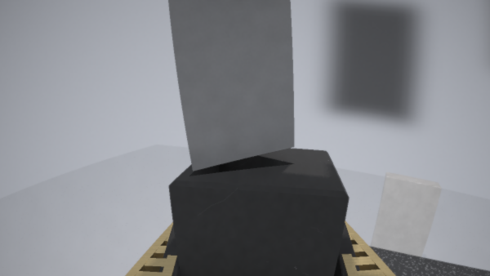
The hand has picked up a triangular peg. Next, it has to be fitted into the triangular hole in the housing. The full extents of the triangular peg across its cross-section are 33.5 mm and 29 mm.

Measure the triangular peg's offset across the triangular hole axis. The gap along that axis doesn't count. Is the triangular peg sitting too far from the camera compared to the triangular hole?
Yes
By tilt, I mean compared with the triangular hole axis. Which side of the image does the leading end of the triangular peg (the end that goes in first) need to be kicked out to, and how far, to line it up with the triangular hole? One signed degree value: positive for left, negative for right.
5°
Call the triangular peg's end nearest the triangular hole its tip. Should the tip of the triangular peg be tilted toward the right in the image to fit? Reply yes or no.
no
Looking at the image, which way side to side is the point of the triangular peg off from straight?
Right
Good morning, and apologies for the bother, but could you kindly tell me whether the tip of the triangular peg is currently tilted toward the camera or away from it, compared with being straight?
Away
